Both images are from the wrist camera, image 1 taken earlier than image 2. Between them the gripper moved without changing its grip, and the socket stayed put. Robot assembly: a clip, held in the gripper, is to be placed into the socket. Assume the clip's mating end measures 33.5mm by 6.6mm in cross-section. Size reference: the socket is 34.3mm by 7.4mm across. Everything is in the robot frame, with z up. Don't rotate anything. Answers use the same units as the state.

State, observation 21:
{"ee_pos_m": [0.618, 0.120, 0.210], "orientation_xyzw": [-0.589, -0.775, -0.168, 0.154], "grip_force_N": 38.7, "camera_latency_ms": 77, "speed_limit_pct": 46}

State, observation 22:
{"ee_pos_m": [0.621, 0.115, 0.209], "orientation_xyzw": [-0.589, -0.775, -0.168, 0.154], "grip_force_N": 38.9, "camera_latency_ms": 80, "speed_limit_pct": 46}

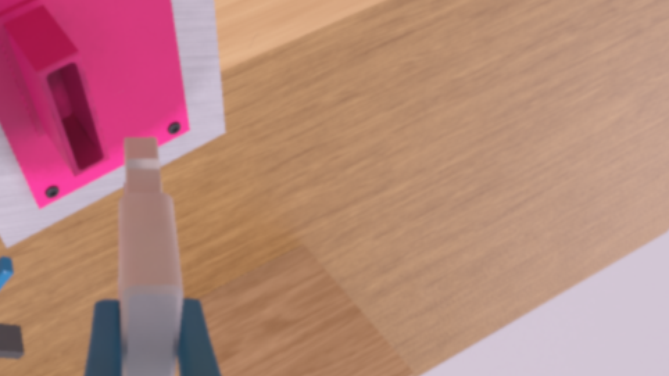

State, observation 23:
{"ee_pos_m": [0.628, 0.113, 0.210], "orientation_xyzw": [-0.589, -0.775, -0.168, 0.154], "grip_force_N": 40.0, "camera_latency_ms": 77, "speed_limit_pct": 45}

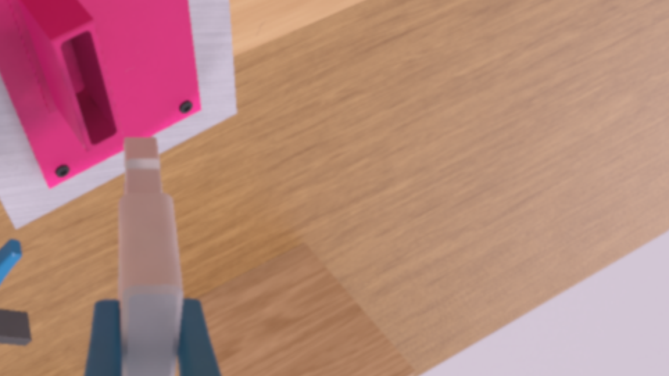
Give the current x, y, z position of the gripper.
[0.628, 0.113, 0.210]

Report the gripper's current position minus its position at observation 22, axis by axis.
[0.007, -0.002, 0.001]
